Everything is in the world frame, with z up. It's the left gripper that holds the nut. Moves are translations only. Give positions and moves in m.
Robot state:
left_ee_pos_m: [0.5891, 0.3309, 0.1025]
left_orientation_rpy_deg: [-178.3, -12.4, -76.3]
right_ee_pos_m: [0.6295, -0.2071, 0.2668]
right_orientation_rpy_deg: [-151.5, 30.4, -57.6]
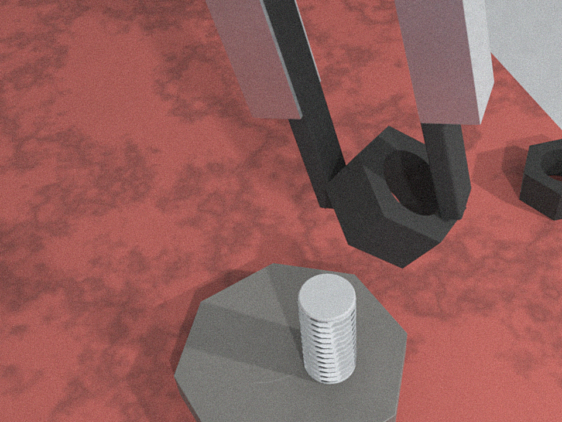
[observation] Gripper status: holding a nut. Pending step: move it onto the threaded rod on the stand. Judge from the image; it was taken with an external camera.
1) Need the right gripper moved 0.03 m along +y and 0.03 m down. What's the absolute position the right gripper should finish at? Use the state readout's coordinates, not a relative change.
[0.6295, -0.1771, 0.2368]
